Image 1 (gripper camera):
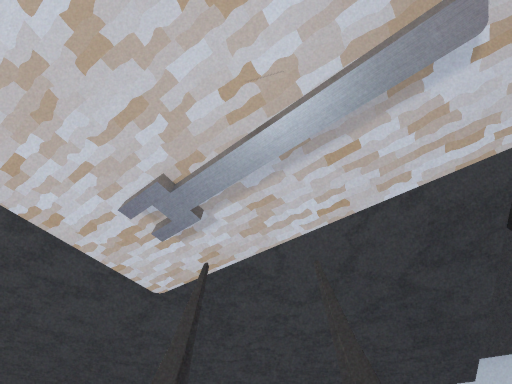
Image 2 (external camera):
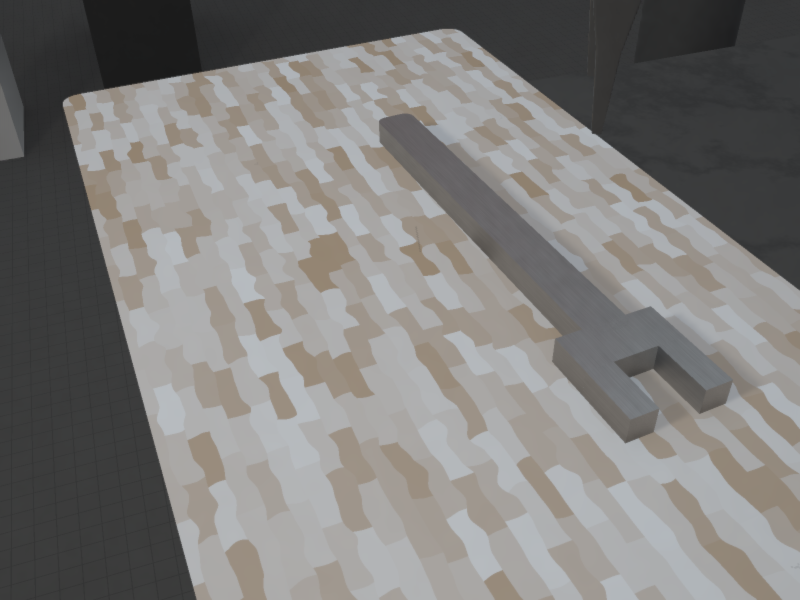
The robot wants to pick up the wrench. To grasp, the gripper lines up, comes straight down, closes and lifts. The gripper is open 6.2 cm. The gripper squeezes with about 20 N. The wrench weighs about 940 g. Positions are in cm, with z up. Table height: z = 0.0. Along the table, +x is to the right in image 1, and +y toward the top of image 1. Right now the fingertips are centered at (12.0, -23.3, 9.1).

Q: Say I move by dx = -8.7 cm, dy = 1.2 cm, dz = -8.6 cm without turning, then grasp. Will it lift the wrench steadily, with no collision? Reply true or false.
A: false

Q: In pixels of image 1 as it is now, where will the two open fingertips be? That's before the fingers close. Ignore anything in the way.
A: (126, 173) and (195, 171)

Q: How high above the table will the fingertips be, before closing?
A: 0.5 cm
